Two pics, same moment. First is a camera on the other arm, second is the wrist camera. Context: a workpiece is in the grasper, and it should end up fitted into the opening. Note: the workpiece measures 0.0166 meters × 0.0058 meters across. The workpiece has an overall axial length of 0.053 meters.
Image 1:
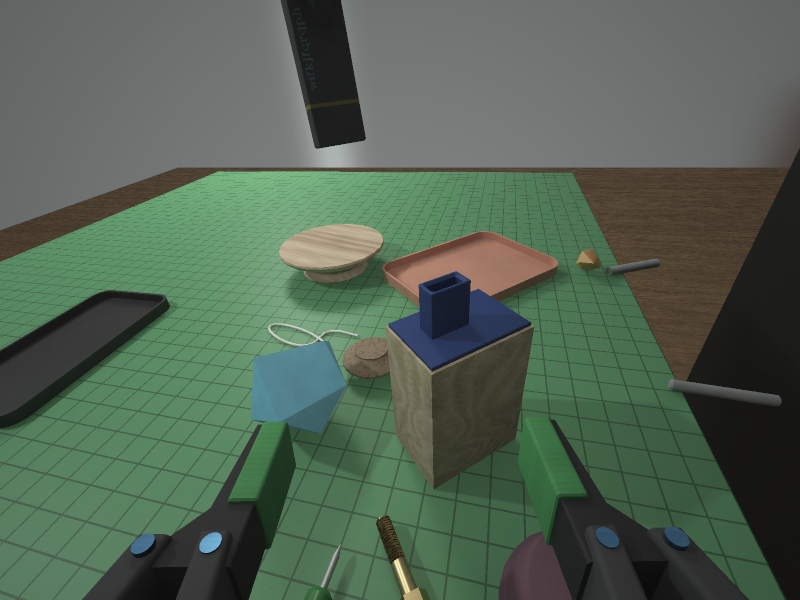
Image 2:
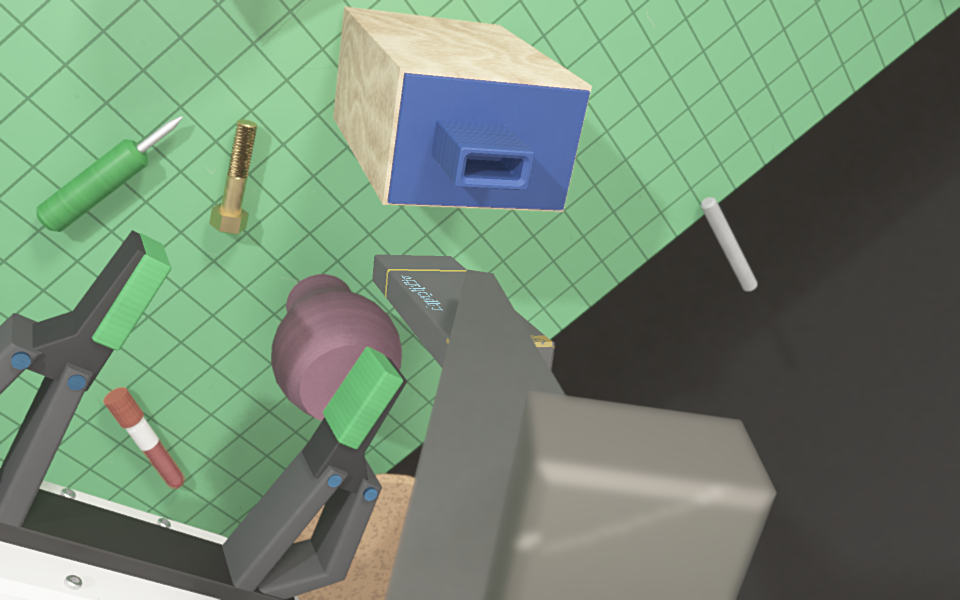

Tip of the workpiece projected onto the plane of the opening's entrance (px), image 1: (363, 309)
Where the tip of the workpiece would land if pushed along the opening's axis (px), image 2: (350, 157)
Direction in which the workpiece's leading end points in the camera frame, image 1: [0.16, 0.91, 0.39]
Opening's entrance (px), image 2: (495, 169)
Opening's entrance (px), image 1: (444, 282)

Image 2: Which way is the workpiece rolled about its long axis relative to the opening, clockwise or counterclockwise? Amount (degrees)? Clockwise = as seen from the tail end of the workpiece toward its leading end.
0 degrees

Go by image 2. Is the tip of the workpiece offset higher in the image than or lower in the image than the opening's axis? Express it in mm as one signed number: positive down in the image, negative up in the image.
-8.5

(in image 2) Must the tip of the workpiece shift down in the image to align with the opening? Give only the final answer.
Yes

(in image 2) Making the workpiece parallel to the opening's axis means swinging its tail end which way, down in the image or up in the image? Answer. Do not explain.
Down

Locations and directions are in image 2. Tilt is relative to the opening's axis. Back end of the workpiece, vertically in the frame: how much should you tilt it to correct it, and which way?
11°, down

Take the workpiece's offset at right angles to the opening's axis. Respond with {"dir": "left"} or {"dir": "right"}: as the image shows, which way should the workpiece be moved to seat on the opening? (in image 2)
{"dir": "right"}
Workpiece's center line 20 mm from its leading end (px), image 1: (326, 76)
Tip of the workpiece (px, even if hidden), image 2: (412, 268)
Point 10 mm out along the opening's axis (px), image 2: (507, 182)
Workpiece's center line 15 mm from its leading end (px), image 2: (432, 289)
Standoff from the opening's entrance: 66.6 mm
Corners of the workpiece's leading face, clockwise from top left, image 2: (376, 256), (449, 258), (447, 279), (374, 278)
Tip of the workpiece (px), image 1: (340, 144)
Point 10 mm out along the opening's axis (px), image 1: (444, 263)

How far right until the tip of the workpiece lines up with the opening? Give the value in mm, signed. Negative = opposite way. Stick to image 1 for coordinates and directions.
37.2
